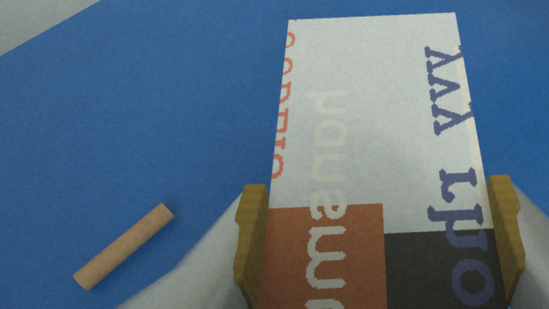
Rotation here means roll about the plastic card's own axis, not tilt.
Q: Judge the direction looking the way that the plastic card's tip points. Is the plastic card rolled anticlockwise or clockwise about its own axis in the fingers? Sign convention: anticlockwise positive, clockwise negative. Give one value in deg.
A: +1
